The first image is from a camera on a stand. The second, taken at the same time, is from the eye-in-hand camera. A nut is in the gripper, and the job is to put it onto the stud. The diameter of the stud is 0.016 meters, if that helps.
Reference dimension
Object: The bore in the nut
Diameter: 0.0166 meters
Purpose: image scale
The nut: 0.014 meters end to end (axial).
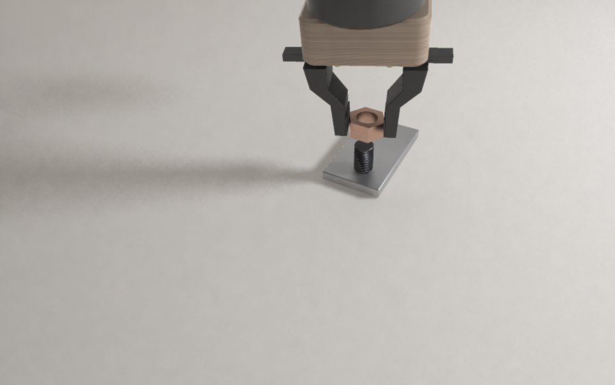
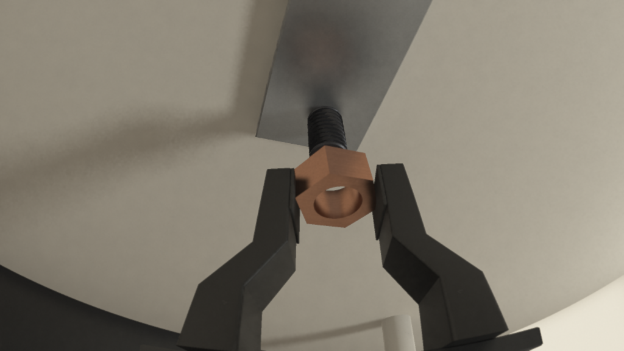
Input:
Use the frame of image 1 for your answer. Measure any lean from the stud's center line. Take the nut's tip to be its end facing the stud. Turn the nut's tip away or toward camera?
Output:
away
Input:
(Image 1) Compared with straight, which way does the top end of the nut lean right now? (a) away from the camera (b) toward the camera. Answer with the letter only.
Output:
a
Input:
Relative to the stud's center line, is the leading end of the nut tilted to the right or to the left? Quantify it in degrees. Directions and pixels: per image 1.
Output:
Left, 3 degrees
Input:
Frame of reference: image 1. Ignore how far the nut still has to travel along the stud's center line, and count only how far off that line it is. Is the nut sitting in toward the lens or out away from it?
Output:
out
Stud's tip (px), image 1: (364, 144)
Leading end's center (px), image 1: (365, 132)
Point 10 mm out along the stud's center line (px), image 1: (364, 134)
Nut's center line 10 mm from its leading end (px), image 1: (366, 121)
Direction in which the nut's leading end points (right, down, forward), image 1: [0.00, 0.75, 0.66]
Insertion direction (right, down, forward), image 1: [0.05, 0.72, 0.69]
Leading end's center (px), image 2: (333, 175)
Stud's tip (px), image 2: (328, 157)
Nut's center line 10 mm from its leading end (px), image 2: (336, 195)
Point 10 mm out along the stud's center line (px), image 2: (330, 176)
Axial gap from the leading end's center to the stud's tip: 10.9 mm
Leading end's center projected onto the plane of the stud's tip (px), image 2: (330, 154)
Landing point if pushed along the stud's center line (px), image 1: (365, 143)
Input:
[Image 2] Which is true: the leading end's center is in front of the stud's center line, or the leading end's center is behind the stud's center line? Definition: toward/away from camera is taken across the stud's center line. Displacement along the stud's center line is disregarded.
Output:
In front
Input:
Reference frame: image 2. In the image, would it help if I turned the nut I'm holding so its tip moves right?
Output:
Yes
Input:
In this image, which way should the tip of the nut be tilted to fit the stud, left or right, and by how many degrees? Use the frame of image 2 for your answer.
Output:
Right, 3 degrees
